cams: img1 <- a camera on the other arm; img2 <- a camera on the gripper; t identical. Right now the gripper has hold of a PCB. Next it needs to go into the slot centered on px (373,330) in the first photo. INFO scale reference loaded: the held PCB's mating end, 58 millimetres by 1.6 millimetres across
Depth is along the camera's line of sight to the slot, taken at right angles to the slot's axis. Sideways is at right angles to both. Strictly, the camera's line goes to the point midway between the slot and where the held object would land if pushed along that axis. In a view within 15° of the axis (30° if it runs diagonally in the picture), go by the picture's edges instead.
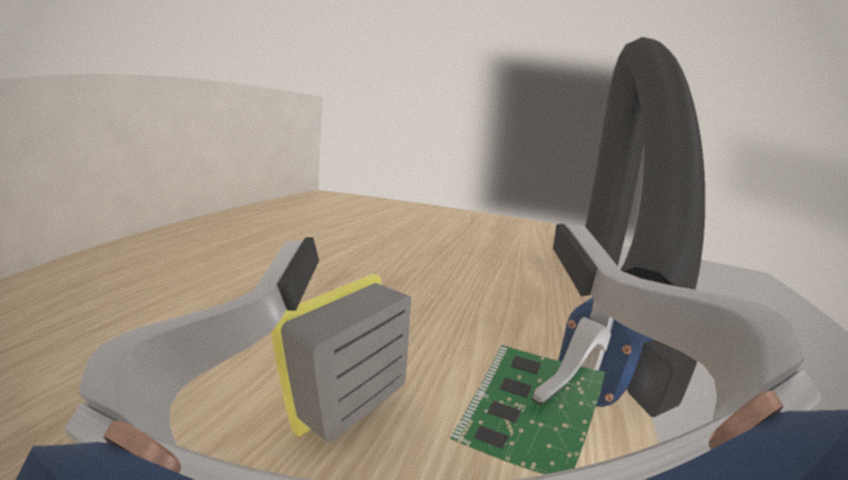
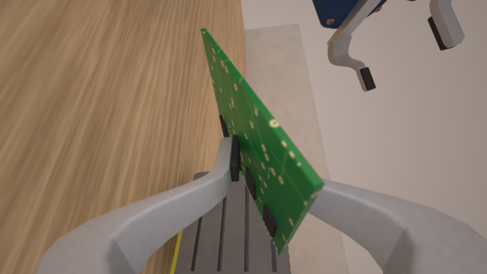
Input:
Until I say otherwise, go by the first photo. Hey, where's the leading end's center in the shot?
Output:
[478, 389]

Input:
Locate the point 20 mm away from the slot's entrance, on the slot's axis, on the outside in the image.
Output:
[401, 343]

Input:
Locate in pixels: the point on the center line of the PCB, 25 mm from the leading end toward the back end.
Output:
[525, 405]

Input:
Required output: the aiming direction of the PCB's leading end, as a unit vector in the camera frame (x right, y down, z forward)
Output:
[-0.83, -0.15, 0.53]

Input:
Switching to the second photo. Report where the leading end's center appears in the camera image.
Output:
[248, 186]

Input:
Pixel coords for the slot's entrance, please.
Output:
[271, 221]

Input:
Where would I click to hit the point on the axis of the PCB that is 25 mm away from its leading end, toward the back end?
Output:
[245, 156]

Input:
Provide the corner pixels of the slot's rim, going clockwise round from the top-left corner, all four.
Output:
[267, 183], [270, 183], [276, 271], [272, 271]

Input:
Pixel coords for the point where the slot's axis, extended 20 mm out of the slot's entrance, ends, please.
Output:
[270, 212]

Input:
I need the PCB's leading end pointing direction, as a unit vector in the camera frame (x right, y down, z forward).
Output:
[0.06, 0.63, 0.77]

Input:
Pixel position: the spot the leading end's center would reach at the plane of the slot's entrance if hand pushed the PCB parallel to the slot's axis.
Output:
[257, 226]

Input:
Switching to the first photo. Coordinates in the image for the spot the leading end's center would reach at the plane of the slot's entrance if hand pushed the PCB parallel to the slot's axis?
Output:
[376, 342]

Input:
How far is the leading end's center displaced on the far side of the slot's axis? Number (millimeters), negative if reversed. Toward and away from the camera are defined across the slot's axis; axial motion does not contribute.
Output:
8.5

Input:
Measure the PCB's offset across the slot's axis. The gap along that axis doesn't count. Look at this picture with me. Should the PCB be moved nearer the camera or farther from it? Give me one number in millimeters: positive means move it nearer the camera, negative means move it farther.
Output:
+8.5 mm

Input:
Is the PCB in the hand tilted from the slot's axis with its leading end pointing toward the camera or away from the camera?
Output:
Away

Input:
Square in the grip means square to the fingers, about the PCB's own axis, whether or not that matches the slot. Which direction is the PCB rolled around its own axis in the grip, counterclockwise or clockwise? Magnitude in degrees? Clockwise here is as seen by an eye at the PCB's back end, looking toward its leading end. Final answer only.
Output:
Counterclockwise, 22°

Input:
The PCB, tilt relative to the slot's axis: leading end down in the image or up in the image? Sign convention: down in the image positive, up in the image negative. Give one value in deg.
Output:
3

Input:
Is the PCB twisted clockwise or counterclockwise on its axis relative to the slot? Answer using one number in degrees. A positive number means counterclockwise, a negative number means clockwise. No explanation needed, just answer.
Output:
24

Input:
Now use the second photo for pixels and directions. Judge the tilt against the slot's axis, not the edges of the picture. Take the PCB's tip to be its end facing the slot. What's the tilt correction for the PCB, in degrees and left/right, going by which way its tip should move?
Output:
4° right
